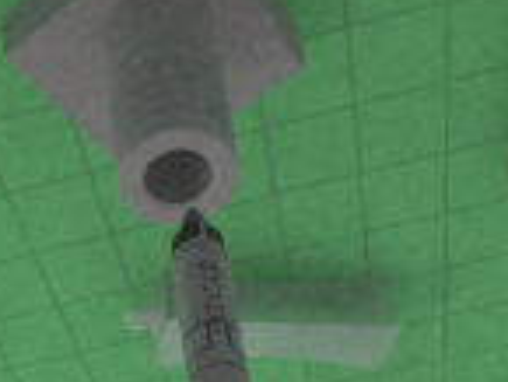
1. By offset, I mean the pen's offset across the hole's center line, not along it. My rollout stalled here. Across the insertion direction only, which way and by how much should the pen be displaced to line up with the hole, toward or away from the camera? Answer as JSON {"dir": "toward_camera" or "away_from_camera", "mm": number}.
{"dir": "away_from_camera", "mm": 4.9}

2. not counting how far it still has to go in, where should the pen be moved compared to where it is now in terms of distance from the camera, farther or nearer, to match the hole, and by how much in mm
farther, 4.9 mm

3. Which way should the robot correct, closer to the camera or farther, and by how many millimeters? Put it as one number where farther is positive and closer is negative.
+4.9 mm

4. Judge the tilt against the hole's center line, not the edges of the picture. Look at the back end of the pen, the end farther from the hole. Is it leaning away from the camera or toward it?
Toward it

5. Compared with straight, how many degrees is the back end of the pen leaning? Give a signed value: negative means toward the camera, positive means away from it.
-17°

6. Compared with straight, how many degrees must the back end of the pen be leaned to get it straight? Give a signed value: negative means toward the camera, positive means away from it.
+17°

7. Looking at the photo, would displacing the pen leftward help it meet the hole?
Yes

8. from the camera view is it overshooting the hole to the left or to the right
to the right
